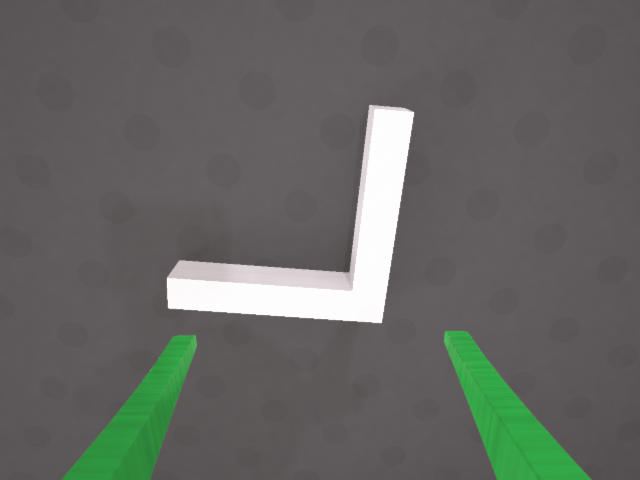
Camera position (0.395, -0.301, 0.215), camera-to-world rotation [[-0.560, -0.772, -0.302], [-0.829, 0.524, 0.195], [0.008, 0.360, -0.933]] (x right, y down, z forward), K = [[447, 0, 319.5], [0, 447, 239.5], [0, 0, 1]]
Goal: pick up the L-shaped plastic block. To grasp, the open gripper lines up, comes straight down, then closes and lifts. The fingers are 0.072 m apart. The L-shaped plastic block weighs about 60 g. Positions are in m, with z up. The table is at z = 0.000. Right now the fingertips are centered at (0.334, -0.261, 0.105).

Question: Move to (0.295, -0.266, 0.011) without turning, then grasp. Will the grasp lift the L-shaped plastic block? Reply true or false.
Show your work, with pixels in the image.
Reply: Open fingertips: (300, 285) and (441, 283)
Their height above the table: 0.011 m
Way in: a finger hits the L-shaped plastic block at (299, 291).
Answer: false

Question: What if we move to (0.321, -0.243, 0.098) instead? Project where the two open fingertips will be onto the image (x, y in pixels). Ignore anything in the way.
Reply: (184, 383) and (408, 379)

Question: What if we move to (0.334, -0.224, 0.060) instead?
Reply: (153, 321) and (333, 318)

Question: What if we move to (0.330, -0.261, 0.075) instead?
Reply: (224, 300) and (427, 296)

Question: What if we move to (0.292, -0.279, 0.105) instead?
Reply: (328, 408) and (560, 404)

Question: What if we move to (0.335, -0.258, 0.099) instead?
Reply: (192, 333) and (429, 329)

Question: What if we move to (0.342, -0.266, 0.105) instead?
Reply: (192, 312) and (446, 308)

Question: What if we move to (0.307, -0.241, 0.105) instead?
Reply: (202, 429) and (430, 426)
